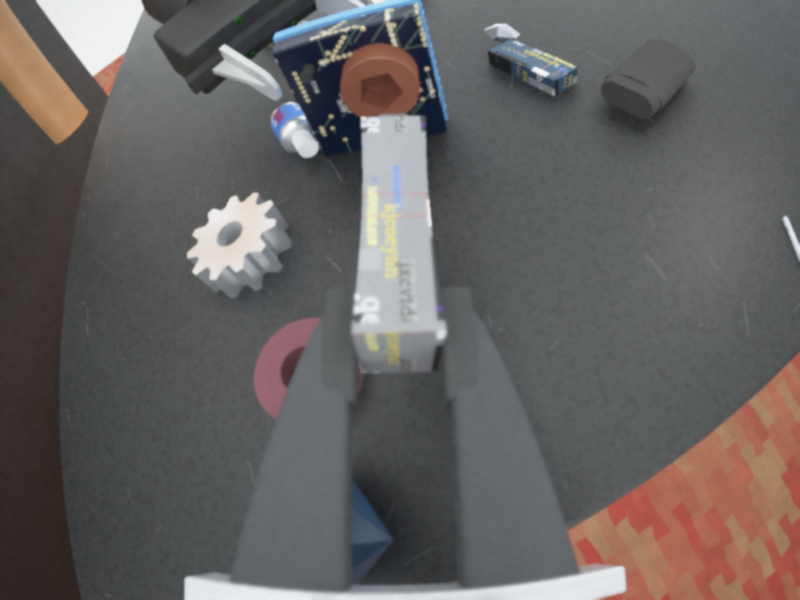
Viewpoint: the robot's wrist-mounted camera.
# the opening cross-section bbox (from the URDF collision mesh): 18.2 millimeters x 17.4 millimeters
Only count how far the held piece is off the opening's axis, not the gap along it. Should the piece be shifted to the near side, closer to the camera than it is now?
No

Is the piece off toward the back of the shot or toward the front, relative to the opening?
Toward the front

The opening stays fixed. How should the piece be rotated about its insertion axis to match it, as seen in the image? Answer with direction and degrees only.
counterclockwise 13 degrees

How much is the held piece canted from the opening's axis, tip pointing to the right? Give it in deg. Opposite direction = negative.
0

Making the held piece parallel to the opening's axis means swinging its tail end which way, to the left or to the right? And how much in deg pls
0°

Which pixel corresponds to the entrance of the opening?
(379, 91)

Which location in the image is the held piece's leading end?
(393, 125)

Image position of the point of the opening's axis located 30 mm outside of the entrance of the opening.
(379, 136)

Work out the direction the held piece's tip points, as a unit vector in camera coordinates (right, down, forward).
[-0.03, -0.87, 0.48]

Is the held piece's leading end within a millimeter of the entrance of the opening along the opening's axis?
no

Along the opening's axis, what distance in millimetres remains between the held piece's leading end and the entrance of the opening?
28.4 mm

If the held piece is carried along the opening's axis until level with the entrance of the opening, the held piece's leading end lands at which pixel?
(392, 84)

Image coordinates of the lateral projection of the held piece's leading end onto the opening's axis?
(379, 133)
